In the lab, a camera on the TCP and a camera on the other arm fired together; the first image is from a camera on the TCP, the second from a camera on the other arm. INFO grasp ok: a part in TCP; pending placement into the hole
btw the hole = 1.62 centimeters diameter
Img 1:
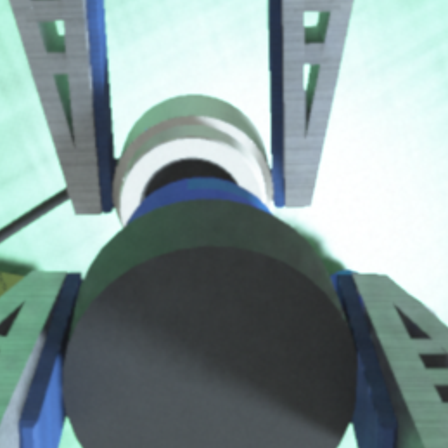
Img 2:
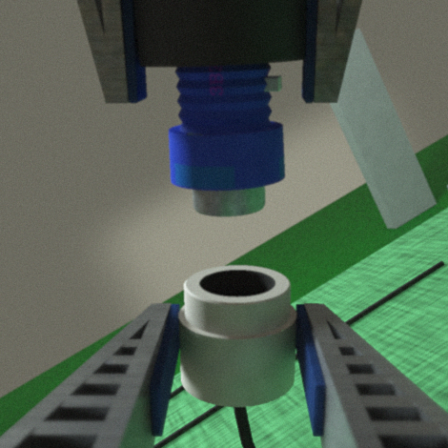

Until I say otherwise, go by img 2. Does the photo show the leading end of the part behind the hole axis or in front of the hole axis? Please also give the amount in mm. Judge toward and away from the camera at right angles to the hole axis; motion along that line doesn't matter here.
0 mm
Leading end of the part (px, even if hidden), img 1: (201, 243)
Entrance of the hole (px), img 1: (192, 208)
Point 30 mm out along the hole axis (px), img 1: (188, 277)
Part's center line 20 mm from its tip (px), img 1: (204, 295)
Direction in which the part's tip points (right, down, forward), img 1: [-0.04, -0.31, 0.95]
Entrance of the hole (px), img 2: (237, 282)
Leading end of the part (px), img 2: (229, 207)
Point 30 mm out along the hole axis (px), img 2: (236, 147)
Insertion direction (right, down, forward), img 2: [0.00, 0.93, 0.36]
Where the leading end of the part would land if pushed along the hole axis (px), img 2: (230, 283)
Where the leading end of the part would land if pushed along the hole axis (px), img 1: (202, 206)
